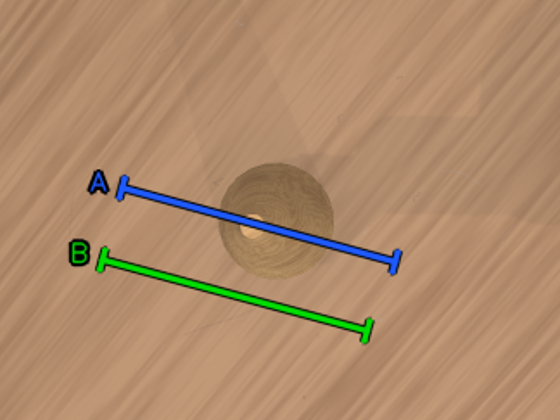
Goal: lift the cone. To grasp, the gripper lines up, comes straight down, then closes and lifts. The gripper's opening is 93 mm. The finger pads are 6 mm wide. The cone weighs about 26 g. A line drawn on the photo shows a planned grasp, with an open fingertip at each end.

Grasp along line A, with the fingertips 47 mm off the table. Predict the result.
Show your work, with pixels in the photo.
Open fingertips: (122, 187) and (395, 261)
Way in: clear.
The fingers overlap it by 18 mm from their tips.
Width at the pads: 17 mm
Once gripped, the pads press on it about 15° from head-on.
Weight: about 26 g
Center of mass: (270, 222), 0 mm horizontally from the middle of where it's gripped
The pads can hold that.
Answer: It's held firmly, and lifts cleanly.
